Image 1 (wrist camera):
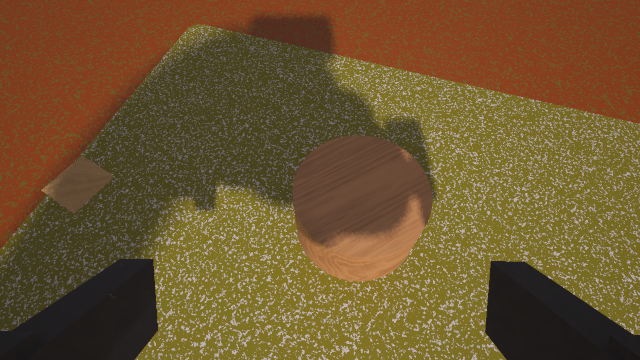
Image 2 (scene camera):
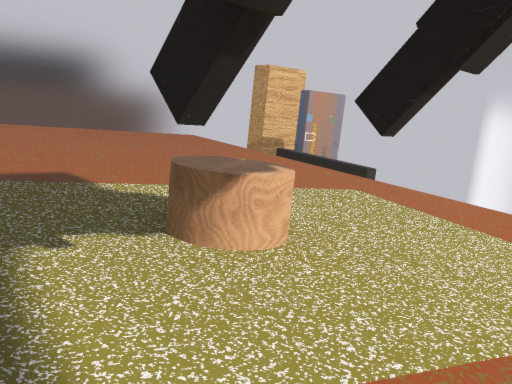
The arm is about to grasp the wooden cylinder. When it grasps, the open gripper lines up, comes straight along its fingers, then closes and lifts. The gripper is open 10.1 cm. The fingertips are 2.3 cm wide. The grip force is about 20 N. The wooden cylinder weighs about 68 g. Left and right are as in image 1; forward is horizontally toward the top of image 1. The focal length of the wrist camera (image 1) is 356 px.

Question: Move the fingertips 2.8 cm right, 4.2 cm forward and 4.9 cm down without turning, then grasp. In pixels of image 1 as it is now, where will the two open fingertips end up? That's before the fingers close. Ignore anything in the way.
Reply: (273, 230) and (482, 232)

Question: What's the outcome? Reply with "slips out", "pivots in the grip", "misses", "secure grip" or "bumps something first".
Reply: secure grip

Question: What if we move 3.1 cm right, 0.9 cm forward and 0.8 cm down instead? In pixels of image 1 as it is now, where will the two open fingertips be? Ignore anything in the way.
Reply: (262, 273) and (562, 275)
